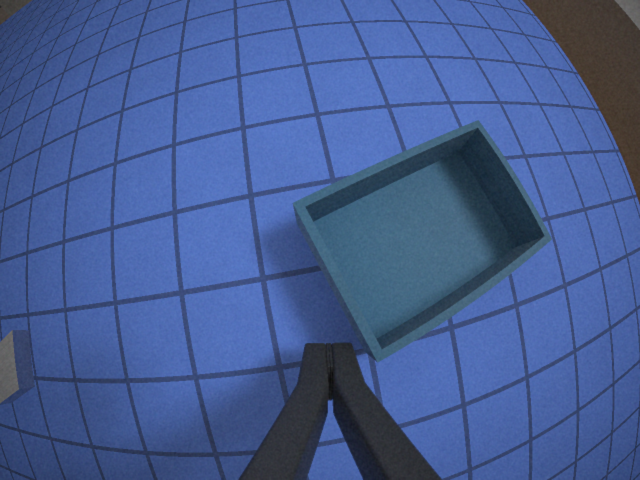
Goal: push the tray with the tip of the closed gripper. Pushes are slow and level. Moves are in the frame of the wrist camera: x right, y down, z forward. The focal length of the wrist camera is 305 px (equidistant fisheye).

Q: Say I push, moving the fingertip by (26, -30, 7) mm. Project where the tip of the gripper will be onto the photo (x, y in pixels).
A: (385, 290)

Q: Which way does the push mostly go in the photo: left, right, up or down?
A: up

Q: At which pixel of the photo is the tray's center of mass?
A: (427, 233)

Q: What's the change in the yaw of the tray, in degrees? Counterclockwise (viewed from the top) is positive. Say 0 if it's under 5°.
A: 0
